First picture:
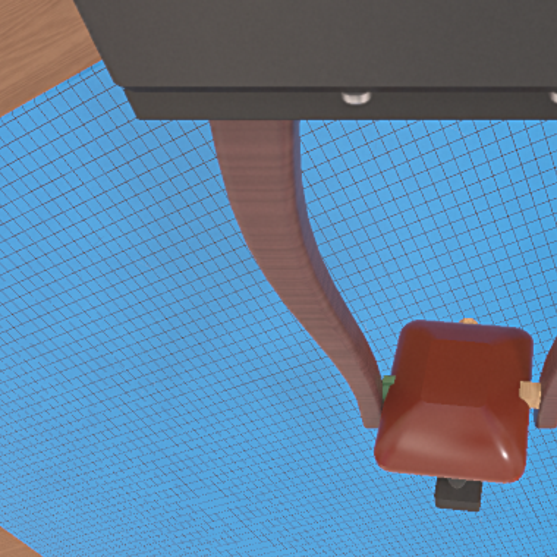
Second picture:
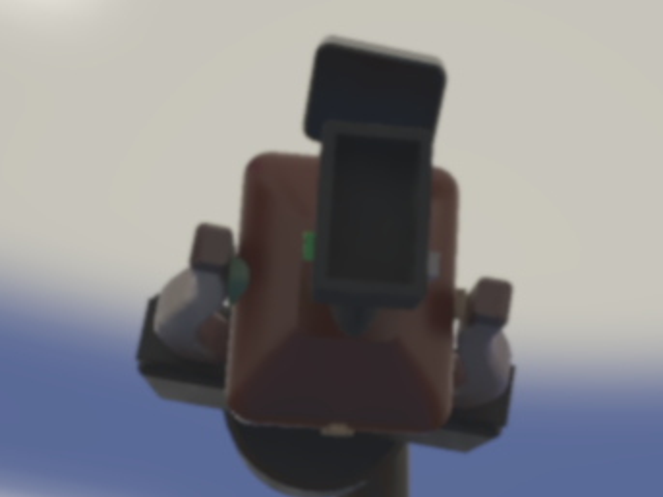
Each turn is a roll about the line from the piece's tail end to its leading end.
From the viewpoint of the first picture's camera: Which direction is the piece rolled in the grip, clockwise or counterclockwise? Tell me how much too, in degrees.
Clockwise, 7 deg
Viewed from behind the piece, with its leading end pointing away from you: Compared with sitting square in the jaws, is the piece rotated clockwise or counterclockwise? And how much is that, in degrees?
Clockwise, 7 deg
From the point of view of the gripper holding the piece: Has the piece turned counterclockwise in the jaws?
No
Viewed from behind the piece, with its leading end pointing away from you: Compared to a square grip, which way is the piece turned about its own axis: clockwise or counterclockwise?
Clockwise
